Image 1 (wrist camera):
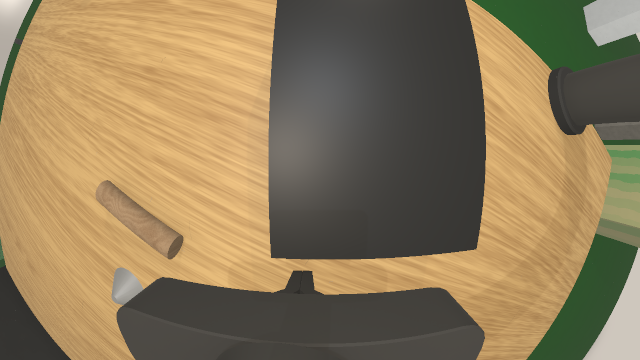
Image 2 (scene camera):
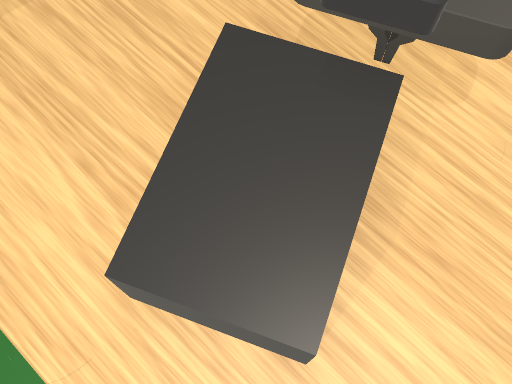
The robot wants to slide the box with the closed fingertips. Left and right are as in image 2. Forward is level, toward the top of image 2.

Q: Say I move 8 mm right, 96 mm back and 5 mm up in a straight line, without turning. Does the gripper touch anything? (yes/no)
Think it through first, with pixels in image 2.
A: Path of the gripper's tip: (383, 55) to (411, 181)
Height above the table: 60 mm to 65 mm
After 12 mm, a finger hits the box at (385, 76).
Answer: yes
